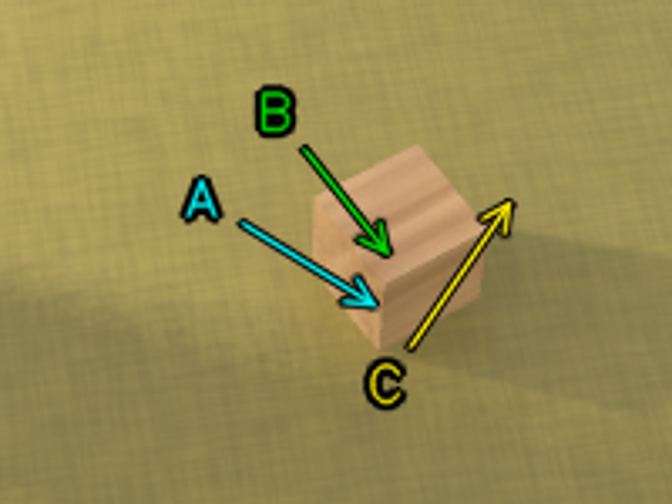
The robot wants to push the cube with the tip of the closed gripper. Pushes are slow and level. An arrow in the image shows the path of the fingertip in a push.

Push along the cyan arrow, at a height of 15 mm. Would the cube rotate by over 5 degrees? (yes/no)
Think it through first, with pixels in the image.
The push goes from [242, 223] to [373, 304].
In the image, it goes mostly right.
The center of mass is at [397, 248].
The push's line passes below the center of mass.
Pushing right, below the center of mass, turns it counterclockwise.
Answer: yes
